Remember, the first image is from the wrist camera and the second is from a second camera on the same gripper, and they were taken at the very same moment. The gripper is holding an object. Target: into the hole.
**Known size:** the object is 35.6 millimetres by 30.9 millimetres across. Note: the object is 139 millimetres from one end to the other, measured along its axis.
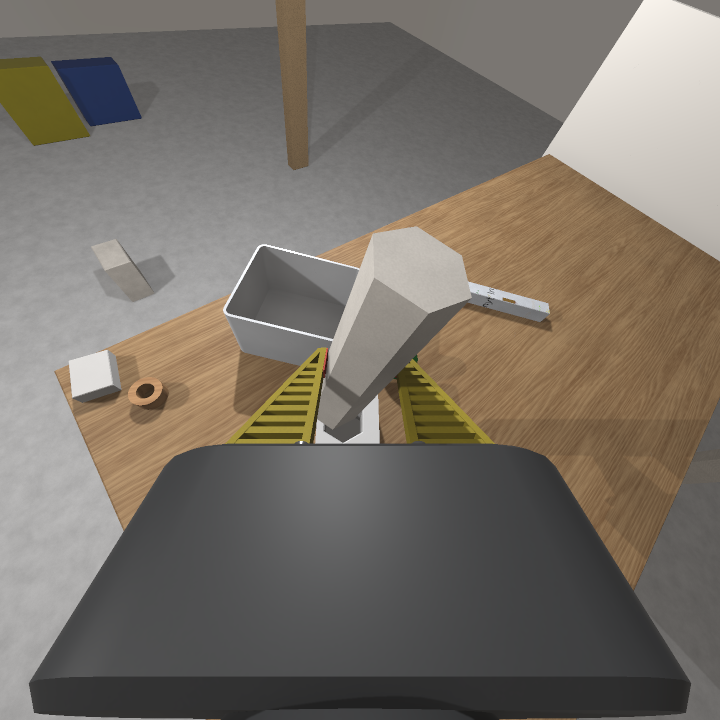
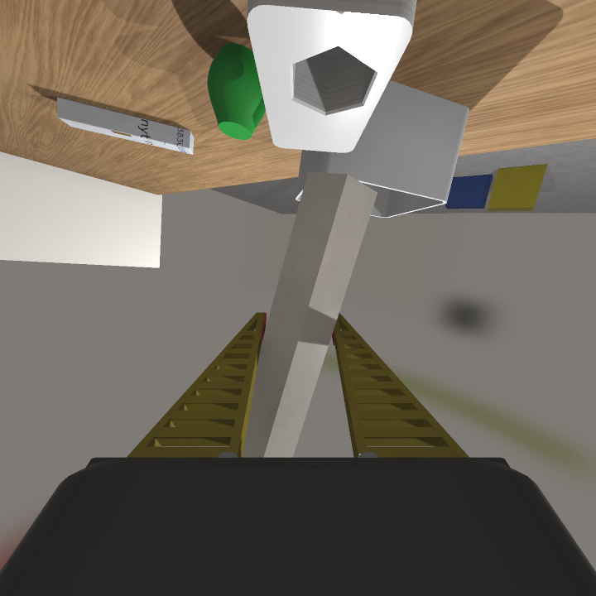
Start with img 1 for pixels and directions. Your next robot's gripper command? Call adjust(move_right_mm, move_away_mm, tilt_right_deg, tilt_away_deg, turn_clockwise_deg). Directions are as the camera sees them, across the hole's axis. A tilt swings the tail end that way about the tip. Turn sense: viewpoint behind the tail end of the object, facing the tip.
adjust(8.0, -0.2, -12, 1, 0)

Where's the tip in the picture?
(333, 405)

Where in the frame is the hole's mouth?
(343, 420)

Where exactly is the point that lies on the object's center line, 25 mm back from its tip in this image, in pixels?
(341, 393)

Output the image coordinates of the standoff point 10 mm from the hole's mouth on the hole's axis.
(343, 417)

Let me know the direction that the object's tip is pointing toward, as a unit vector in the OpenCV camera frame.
[-0.27, 0.44, 0.85]

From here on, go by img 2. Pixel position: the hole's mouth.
(330, 87)

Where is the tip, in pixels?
(339, 188)

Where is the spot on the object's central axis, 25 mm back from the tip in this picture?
(323, 242)

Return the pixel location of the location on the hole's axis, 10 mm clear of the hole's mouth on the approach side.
(328, 113)

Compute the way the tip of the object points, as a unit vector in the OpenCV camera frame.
[0.27, -0.95, -0.16]

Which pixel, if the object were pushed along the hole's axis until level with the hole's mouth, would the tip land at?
(348, 89)

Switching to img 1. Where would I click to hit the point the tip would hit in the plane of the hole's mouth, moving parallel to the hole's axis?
(334, 420)

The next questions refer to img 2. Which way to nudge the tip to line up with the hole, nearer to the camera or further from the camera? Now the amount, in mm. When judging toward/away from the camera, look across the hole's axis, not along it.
0.9 mm nearer

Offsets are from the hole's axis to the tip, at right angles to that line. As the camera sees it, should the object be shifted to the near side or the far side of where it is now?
the near side
